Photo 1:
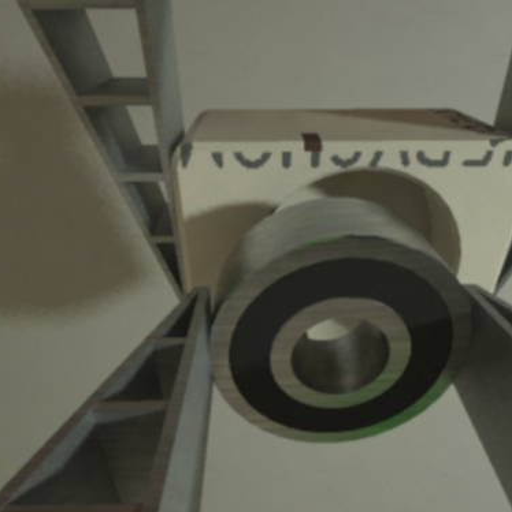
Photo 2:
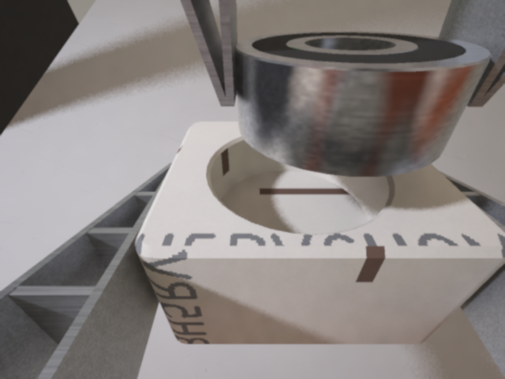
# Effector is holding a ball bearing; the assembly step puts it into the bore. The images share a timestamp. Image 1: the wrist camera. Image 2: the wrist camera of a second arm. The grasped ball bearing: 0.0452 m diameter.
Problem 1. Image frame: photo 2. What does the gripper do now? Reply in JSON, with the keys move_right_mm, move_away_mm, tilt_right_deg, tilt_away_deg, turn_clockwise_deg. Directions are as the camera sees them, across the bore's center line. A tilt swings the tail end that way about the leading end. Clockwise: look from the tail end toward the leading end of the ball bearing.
{"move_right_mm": -7.1, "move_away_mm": -2.9, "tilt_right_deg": 1, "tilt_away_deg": 0, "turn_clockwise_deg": 0}

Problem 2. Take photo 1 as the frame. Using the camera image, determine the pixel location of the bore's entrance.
(353, 274)

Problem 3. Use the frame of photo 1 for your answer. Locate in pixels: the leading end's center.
(326, 306)

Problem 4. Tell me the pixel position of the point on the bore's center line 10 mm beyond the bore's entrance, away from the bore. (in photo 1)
(362, 297)

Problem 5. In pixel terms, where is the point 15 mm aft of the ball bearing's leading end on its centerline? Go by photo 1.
(338, 352)

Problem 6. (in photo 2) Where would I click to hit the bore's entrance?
(296, 166)

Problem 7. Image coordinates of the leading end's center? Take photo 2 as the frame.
(333, 123)

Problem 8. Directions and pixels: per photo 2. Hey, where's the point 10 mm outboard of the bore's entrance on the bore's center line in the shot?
(301, 131)

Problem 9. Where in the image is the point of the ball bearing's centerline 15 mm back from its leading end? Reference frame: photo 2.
(346, 51)

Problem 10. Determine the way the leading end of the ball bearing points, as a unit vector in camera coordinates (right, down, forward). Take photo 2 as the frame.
[0.02, 0.79, 0.61]

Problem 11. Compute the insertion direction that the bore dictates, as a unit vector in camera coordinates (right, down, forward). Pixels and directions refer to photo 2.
[0.00, 0.79, 0.61]

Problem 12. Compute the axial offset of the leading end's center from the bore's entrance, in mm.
11.7 mm

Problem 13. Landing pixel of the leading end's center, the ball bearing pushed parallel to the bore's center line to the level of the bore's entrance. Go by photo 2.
(324, 164)

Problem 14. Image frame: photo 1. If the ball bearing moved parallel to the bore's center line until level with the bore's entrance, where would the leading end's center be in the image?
(319, 278)
